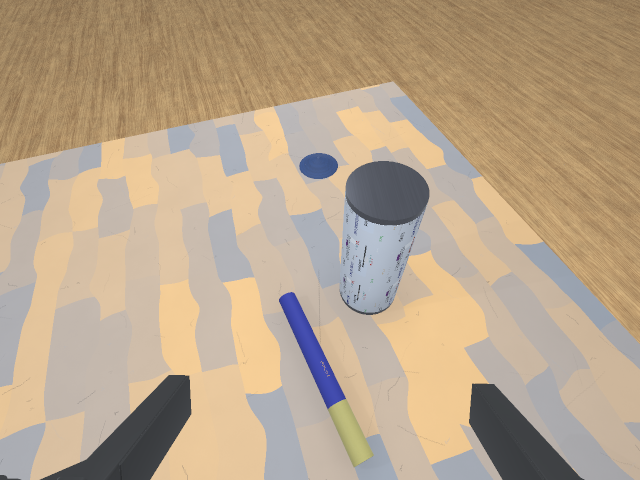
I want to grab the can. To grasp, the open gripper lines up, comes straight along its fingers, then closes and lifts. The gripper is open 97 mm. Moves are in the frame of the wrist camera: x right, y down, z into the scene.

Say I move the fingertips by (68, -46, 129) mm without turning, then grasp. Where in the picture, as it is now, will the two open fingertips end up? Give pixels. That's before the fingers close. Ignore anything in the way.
(350, 251) and (484, 253)

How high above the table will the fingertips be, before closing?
83 mm

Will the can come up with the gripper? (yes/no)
no
